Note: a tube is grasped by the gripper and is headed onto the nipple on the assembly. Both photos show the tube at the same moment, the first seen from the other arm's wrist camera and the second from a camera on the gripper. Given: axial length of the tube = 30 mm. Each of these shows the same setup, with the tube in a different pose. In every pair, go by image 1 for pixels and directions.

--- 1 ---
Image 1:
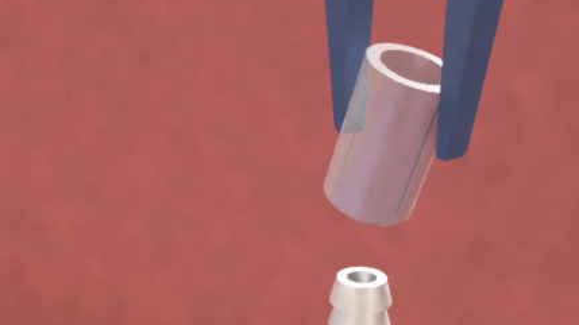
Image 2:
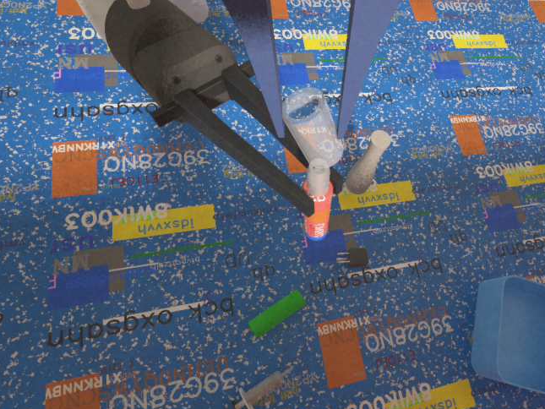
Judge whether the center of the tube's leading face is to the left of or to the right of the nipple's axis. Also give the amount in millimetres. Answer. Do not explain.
Right, 0.3 mm
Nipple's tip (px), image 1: (361, 277)

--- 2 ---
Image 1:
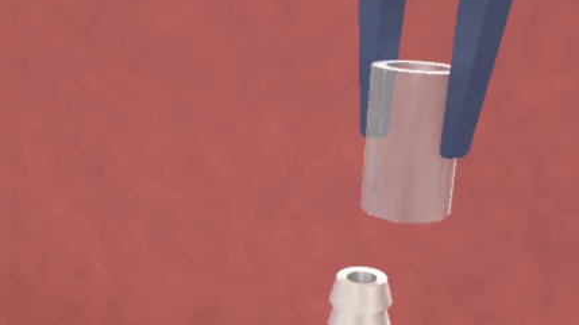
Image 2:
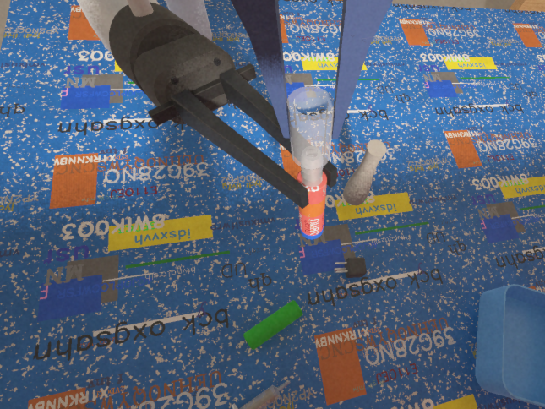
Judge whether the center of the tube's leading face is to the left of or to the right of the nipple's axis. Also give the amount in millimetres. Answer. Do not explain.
Right, 8.0 mm
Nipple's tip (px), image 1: (361, 277)

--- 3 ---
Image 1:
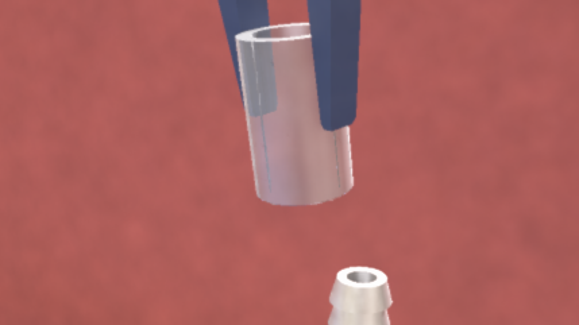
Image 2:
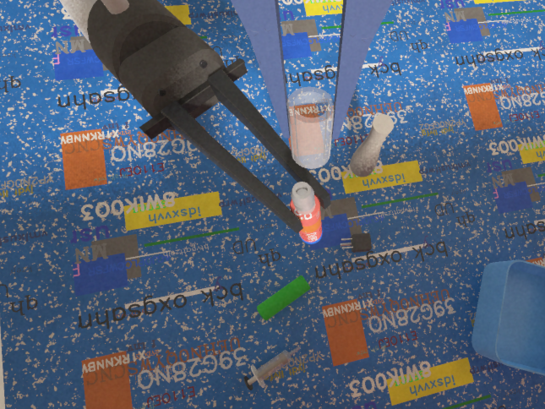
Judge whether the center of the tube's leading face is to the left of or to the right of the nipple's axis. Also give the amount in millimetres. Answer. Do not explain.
Left, 12.0 mm
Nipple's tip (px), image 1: (361, 277)

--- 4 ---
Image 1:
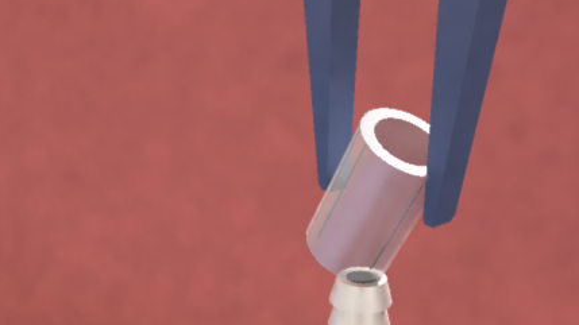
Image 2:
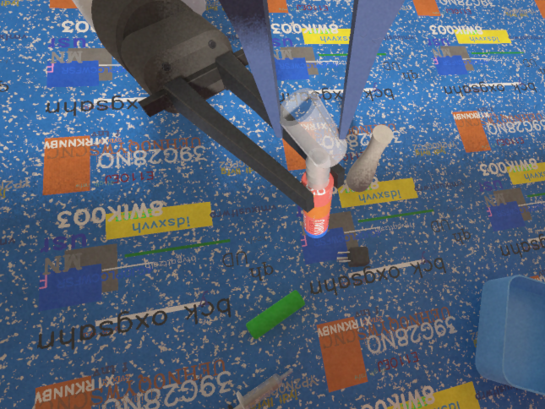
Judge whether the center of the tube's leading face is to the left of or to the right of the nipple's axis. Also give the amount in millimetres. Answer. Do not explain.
Left, 3.2 mm
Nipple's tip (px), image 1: (361, 277)
